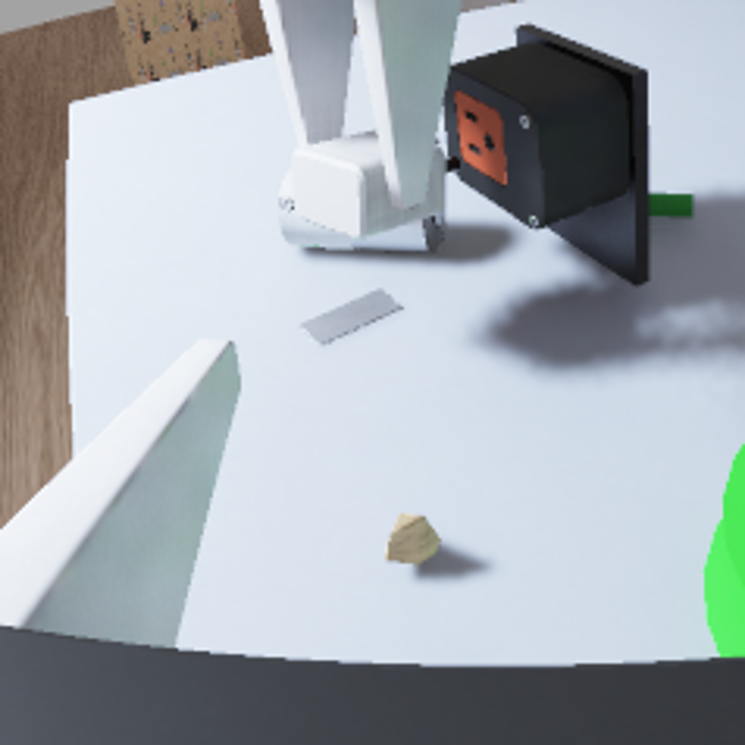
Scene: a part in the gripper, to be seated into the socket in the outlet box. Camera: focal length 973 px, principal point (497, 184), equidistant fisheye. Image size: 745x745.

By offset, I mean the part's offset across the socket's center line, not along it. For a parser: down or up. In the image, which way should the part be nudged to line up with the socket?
up
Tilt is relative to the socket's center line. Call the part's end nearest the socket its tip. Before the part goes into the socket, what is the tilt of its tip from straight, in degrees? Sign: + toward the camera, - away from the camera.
-18°
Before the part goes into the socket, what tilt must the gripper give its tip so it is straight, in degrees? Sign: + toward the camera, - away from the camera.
+18°
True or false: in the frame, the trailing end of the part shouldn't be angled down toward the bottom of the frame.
False
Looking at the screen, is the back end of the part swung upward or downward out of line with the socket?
upward
